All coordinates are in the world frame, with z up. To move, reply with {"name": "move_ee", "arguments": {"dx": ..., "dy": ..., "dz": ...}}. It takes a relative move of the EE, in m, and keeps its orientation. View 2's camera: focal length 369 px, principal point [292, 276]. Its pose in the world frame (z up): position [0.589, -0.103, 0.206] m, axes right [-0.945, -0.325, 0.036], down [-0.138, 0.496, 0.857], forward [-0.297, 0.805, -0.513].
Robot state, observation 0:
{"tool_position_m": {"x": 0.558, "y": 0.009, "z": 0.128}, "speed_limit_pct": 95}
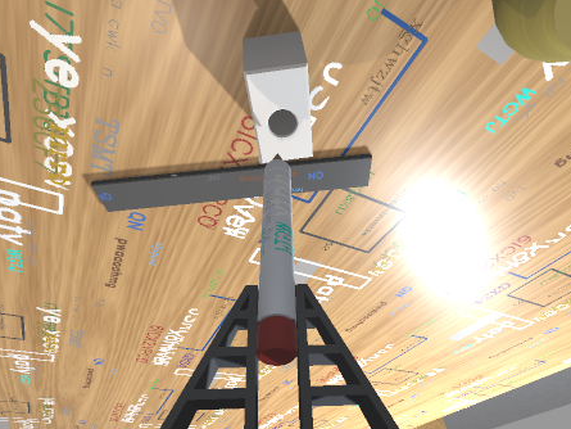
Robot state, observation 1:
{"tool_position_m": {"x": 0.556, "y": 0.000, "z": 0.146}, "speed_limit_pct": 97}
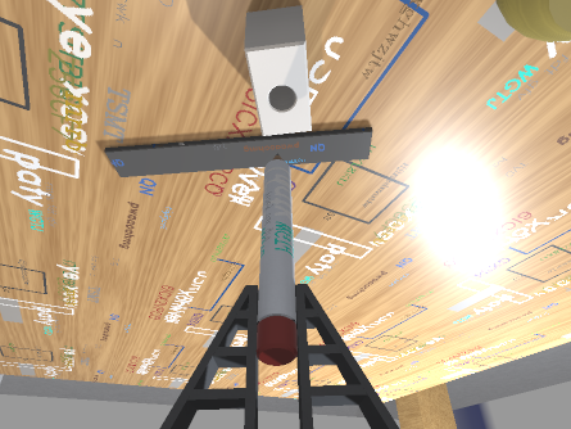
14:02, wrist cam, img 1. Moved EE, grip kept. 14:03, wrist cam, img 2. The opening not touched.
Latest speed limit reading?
97%
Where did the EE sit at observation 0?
{"x": 0.558, "y": 0.009, "z": 0.128}
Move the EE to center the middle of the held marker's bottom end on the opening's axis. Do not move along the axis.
{"name": "move_ee", "arguments": {"dx": 0.001, "dy": -0.012, "dz": 0.000}}
